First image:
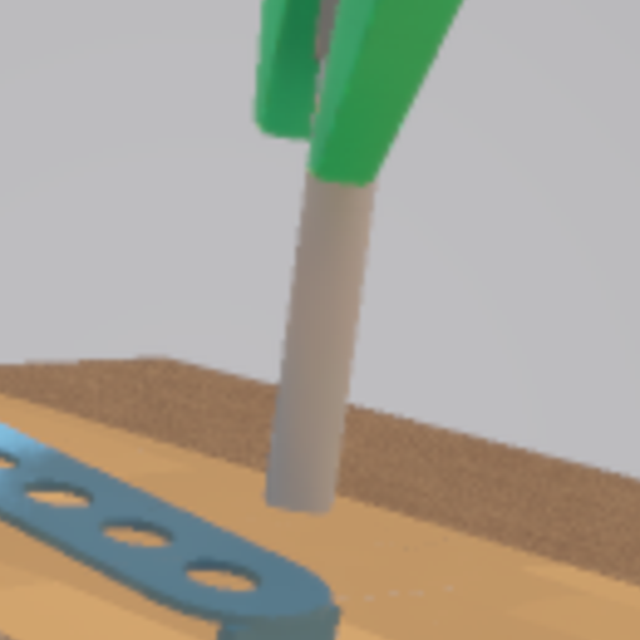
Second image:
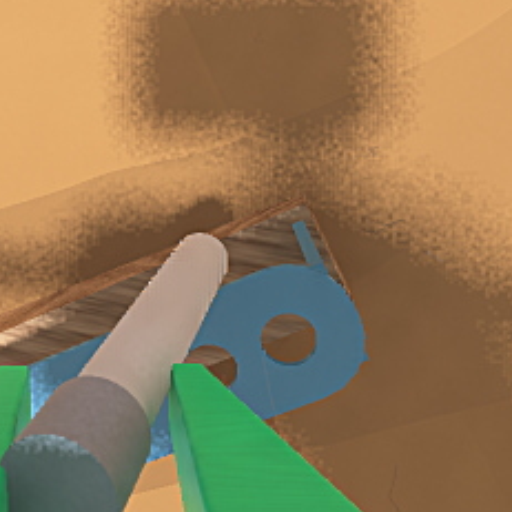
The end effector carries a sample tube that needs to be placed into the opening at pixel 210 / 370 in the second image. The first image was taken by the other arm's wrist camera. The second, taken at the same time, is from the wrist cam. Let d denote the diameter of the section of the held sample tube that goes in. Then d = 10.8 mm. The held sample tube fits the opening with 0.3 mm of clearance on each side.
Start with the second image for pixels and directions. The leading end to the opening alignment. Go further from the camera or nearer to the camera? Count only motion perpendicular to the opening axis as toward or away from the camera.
Further

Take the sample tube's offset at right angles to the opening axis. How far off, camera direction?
26.0 mm too close to the camera.
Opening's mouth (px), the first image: [136, 531]
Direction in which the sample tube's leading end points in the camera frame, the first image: [-0.13, 0.98, 0.14]
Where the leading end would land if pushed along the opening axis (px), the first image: [291, 536]
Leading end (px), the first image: [297, 507]
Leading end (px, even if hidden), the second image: [202, 257]
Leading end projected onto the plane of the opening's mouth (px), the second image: [202, 251]
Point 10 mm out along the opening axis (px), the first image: [148, 467]
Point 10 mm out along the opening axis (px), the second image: [210, 393]
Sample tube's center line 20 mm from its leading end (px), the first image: [314, 378]

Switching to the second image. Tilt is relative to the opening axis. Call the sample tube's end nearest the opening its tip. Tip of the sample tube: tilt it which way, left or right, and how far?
9° to the left

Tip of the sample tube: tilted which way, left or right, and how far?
9° to the right
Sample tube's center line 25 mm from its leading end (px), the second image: [176, 300]

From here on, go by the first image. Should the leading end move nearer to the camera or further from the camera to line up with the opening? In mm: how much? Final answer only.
12.2 mm nearer

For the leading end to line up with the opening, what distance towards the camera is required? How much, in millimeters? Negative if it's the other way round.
12.2
